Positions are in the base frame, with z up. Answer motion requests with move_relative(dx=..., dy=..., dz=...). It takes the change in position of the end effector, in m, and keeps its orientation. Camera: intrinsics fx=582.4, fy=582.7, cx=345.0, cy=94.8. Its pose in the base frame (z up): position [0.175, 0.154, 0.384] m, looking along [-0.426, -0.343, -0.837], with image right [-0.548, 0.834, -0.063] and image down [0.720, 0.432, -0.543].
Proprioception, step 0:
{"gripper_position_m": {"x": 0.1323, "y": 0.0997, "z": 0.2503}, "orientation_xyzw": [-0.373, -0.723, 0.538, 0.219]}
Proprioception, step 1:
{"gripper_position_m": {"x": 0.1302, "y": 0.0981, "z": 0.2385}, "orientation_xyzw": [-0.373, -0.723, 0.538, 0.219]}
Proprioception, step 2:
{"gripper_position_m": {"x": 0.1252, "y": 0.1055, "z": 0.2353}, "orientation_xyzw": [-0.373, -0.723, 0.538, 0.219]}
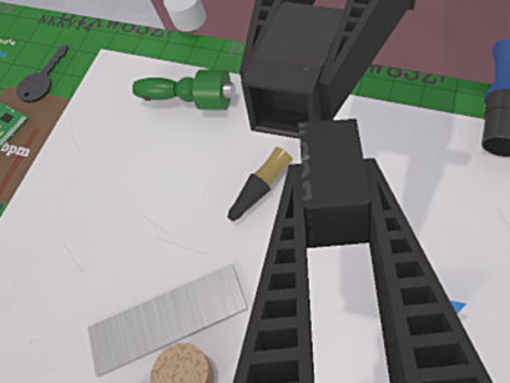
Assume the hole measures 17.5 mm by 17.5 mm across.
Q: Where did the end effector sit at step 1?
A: {"x": 0.1302, "y": 0.0981, "z": 0.2385}
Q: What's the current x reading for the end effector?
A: 0.1252
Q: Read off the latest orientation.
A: [-0.373, -0.723, 0.538, 0.219]
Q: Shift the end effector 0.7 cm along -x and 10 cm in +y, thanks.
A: move_relative(dx=-0.0070, dy=0.1000, dz=0.0000)
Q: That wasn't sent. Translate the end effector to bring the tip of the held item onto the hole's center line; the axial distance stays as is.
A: move_relative(dx=0.0047, dy=-0.0152, dz=0.0043)
